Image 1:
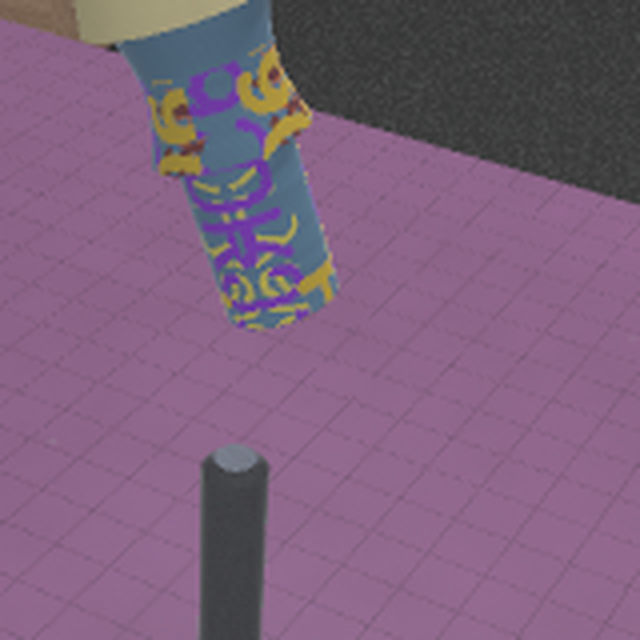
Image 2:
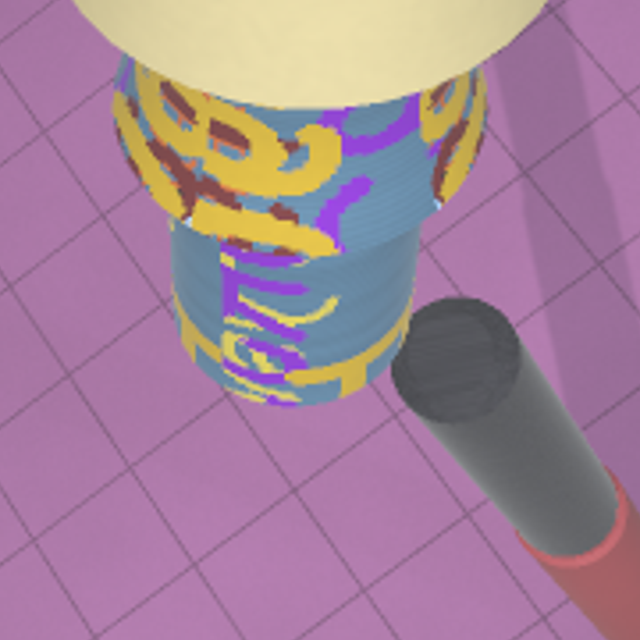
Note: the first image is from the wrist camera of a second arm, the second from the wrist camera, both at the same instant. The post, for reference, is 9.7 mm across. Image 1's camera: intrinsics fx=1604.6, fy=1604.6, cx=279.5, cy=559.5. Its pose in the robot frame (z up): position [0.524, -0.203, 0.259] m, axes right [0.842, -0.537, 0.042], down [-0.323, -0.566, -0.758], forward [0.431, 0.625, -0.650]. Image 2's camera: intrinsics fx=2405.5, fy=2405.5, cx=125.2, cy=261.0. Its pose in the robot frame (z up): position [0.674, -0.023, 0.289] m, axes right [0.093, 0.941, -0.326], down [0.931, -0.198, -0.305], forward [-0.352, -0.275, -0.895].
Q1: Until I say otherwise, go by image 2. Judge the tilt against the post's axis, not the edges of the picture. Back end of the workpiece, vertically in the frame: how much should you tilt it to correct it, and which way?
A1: 13°, down

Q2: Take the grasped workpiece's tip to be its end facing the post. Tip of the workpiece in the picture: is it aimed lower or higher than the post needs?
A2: lower

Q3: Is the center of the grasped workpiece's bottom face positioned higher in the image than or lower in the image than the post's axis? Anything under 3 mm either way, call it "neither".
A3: Lower

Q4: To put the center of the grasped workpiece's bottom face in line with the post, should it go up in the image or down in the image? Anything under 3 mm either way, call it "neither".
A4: Up

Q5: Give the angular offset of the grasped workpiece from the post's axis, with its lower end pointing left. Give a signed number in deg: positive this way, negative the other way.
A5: 16
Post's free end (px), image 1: (235, 457)
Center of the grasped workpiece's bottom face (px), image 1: (284, 302)
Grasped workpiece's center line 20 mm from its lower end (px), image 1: (237, 156)
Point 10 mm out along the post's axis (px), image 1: (237, 399)
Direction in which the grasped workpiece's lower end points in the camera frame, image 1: [0.29, 0.81, 0.50]
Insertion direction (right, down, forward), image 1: [-0.04, 0.76, 0.65]
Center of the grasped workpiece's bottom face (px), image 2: (291, 304)
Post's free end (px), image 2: (450, 353)
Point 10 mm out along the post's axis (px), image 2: (420, 314)
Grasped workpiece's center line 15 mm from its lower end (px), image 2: (296, 170)
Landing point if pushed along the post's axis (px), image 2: (389, 411)
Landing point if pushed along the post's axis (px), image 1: (275, 469)

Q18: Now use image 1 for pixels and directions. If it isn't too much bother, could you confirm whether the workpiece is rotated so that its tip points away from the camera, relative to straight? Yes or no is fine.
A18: No
